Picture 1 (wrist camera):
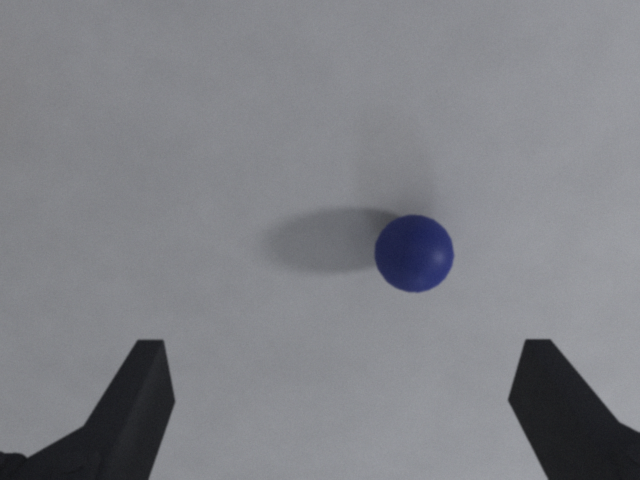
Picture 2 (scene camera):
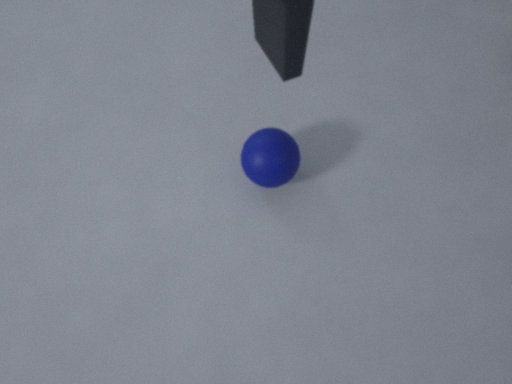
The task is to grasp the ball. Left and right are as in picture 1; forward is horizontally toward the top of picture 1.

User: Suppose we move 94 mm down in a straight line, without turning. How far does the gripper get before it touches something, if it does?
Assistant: About 82 mm
